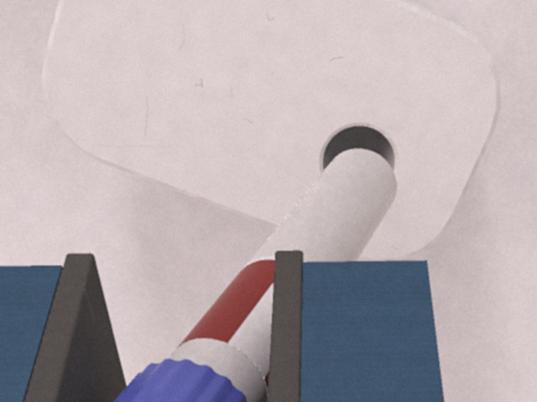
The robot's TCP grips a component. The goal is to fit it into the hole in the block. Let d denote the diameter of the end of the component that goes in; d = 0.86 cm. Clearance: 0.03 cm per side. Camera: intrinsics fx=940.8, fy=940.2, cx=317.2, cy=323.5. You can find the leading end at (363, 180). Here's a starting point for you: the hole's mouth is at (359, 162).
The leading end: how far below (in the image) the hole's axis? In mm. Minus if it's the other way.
0
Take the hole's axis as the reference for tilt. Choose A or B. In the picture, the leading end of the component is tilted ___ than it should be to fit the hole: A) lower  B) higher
B
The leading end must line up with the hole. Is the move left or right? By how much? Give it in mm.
0 mm
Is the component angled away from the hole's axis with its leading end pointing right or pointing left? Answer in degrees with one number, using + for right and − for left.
17
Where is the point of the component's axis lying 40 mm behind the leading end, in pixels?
(233, 362)
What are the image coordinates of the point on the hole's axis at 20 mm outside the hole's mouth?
(365, 202)
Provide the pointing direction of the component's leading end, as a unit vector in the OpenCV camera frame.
[0.31, -0.50, 0.81]
